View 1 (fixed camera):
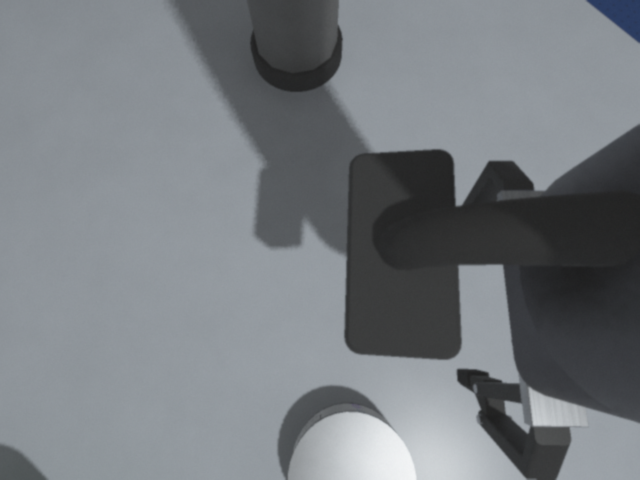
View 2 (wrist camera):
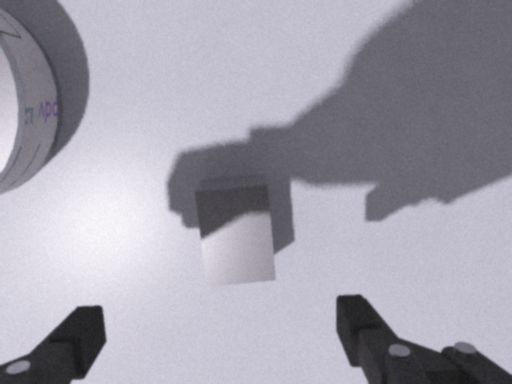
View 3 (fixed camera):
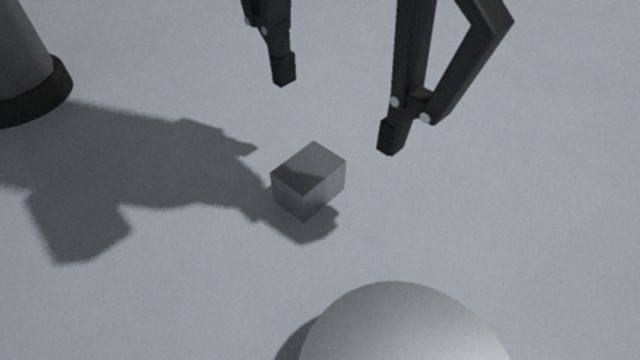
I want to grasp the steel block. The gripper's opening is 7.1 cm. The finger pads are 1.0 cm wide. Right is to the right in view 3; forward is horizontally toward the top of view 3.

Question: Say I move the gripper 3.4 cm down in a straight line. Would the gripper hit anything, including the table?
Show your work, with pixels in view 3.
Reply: Path of the gripper's tip: (332, 111) to (330, 155)
Height above the table: 6.3 cm to 2.9 cm
Nothing is in the way.
Answer: No
